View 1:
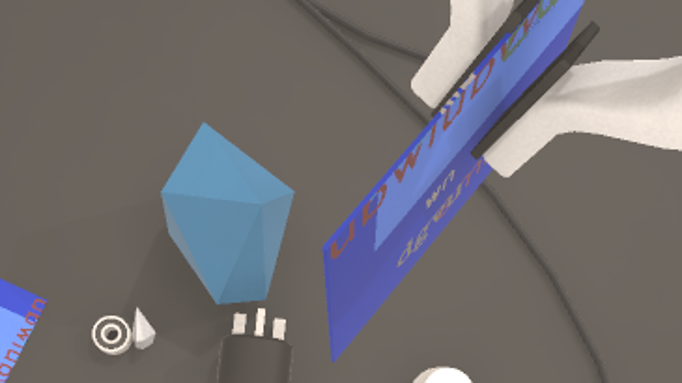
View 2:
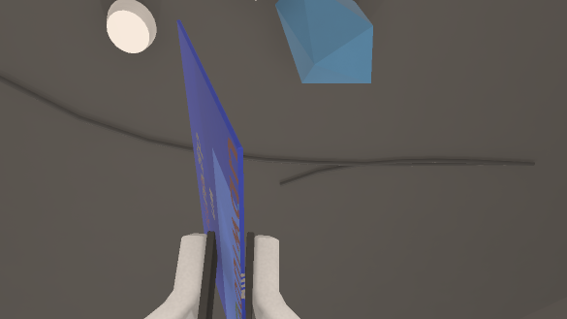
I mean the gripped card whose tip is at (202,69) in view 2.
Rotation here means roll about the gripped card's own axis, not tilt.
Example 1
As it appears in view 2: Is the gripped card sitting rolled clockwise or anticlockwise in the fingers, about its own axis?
Anticlockwise
